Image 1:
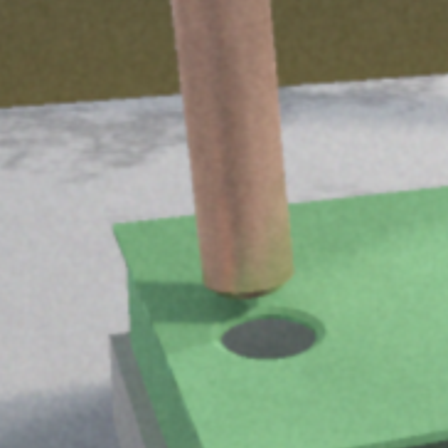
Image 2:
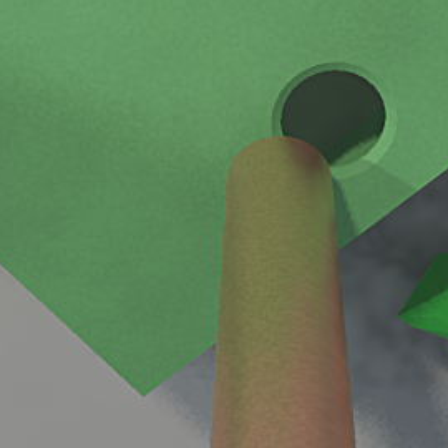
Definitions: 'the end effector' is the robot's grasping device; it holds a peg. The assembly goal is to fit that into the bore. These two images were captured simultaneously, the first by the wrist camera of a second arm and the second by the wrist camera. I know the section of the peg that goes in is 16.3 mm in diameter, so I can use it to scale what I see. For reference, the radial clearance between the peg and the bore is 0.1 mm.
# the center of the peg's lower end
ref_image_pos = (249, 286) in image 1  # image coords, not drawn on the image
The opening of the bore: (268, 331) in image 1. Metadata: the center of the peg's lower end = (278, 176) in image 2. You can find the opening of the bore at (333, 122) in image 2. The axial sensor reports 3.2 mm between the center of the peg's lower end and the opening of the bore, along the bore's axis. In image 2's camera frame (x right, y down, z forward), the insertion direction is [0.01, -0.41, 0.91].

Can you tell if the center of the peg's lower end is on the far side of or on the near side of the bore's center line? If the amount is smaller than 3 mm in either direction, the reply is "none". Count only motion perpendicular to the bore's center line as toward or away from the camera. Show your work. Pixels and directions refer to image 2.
Image 2: leading end at (278, 176), bore at (333, 122)
Image 1: leading end at (249, 286), bore at (268, 331)
Let g be the gap along the axis, d the offset away from image 2's camera, and s the offset to the right in image 2
s ≈ -10.0 mm
In image 2 it looks 5.8 mm out along the axis: 0.37 g + 0.92 d + 0.07 s = 5.8
In image 1 it looks 7.9 mm out along the axis: 0.89 g + 0.11 d - 0.45 s = 7.9
Solving: g = 3.1 mm, d = 5.8 mm
=> far side
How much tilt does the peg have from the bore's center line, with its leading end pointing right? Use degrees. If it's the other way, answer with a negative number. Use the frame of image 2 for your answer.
4
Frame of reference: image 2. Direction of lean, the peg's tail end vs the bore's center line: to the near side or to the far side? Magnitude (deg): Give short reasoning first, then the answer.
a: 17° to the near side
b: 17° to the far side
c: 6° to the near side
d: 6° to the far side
Leading end at (278, 176)
50 mm back along its center line: (281, 388)
If it were straight, that would be at (302, 349)
The difference has a component of 36.2 px to the far side
At about 7.22 px/mm, that's 36.2 / 7.22 = 5.0 mm
Its tail end leans asin(5.0 / 50) = 6° that way, so its leading end points to the near side
=> d
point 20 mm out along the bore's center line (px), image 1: (267, 221)
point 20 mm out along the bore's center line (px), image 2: (347, 174)
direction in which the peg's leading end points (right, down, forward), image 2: [0.05, -0.51, 0.86]
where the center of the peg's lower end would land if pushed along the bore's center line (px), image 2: (277, 167)
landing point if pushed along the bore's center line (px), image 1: (249, 303)
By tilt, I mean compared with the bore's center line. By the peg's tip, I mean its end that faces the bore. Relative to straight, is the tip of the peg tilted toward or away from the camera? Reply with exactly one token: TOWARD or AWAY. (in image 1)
TOWARD
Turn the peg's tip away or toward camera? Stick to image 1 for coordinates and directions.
away
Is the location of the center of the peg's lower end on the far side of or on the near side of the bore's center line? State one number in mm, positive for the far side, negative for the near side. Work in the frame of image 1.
11.1
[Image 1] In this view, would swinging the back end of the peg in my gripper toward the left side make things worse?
Yes
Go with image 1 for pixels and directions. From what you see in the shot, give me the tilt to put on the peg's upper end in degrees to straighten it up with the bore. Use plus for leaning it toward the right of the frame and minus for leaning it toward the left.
5°
